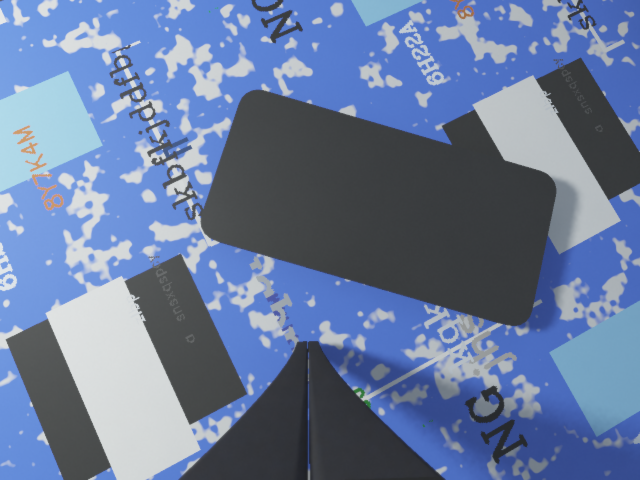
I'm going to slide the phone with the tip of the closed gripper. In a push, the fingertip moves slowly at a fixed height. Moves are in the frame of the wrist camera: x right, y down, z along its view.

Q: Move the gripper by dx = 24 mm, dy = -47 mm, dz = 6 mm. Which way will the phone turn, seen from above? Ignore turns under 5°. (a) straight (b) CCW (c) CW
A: a

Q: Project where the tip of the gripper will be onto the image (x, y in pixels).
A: [360, 237]

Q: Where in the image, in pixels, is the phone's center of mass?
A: [380, 206]
